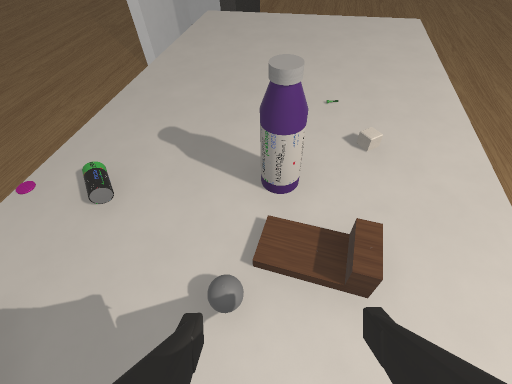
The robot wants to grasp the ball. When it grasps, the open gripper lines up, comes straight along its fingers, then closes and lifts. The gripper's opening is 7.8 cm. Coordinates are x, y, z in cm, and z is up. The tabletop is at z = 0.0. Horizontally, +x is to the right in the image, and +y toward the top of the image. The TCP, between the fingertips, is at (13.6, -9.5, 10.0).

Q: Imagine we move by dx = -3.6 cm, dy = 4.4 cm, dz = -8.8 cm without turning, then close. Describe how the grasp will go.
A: It's held firmly, and lifts cleanly.

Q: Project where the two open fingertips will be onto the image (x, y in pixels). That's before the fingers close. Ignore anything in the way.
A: (185, 299) and (277, 296)

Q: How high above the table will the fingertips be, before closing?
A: 1.1 cm

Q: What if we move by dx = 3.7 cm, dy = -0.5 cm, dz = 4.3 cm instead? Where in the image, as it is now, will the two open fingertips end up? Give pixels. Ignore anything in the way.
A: (283, 309) and (503, 302)

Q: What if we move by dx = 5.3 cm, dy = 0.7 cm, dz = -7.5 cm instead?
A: (296, 344) and (405, 341)

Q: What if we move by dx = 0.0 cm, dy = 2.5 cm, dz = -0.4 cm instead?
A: (210, 281) and (348, 276)

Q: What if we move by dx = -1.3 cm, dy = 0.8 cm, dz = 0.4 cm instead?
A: (177, 308) and (333, 303)
